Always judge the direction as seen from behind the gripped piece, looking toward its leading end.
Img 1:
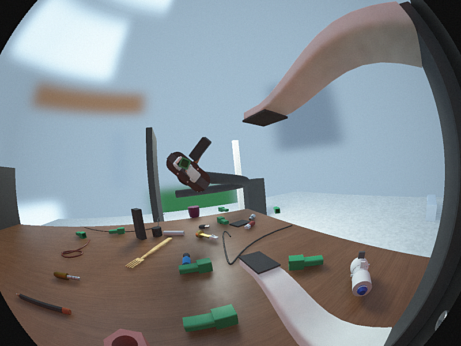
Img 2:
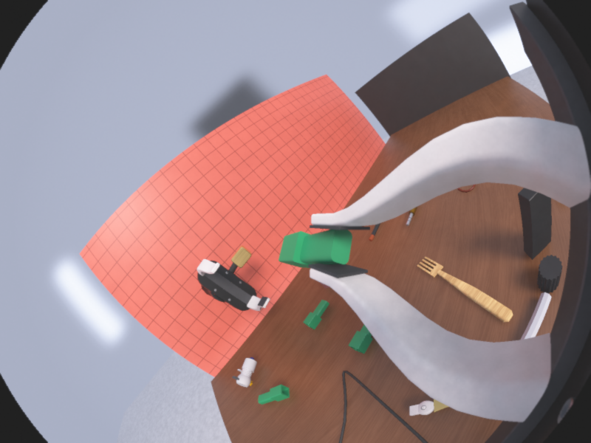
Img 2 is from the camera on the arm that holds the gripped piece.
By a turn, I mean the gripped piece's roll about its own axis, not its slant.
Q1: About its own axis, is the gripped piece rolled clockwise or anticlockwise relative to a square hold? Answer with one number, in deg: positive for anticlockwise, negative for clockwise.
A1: -18.0
